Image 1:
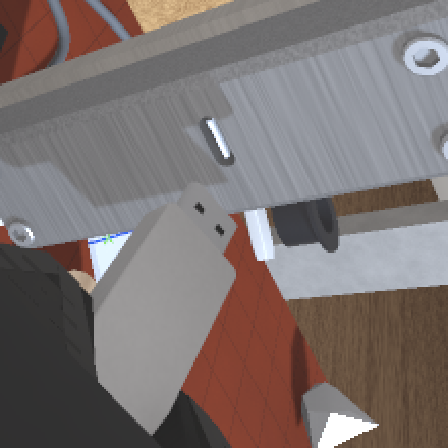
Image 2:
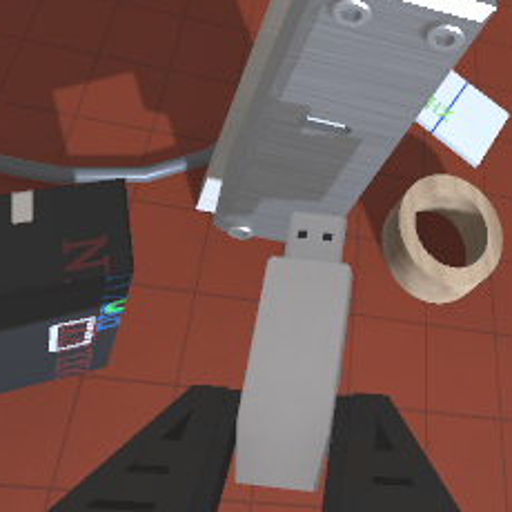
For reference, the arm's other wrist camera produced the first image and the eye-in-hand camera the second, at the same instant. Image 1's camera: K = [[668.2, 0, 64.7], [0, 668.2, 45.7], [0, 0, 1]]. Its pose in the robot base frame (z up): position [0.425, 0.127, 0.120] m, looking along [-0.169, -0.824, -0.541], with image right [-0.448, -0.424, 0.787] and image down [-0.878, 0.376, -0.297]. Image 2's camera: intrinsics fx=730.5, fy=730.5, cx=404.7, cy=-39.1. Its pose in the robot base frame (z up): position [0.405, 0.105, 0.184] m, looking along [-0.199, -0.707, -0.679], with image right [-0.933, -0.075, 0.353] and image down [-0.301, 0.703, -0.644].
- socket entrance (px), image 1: (216, 142)
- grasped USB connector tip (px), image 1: (212, 205)
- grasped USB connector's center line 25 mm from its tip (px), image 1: (121, 359)
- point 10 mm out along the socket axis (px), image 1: (201, 179)
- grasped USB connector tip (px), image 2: (319, 214)
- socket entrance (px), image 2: (325, 126)
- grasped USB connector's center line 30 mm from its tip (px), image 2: (280, 459)
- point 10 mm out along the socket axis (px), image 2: (318, 181)
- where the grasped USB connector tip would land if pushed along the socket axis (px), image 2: (331, 115)
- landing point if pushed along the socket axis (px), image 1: (238, 136)
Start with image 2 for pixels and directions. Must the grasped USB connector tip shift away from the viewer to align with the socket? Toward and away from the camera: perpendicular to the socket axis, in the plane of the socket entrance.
yes
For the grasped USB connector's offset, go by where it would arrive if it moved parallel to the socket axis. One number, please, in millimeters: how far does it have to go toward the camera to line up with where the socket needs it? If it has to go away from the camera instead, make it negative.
-3.5 mm
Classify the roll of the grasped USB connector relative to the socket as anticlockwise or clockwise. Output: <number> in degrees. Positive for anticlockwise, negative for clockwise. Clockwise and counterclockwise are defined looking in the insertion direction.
+19
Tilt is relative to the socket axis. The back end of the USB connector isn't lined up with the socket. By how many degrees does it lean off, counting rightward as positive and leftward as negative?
-2°
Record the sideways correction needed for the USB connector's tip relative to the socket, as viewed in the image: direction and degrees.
Left, 2°
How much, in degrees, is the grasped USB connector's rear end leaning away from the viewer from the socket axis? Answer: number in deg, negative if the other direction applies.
+9
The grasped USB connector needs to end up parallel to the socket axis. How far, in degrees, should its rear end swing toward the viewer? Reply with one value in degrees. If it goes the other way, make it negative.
+9
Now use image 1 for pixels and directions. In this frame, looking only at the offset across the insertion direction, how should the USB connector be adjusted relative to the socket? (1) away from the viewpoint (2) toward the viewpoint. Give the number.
1
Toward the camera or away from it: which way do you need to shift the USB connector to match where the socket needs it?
Away
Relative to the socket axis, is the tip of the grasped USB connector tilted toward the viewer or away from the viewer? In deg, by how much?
toward, 6°
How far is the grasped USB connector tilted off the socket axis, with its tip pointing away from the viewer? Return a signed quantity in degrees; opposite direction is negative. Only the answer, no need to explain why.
-6
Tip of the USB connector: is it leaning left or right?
Right.
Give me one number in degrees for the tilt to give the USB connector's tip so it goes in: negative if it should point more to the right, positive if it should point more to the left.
+7°
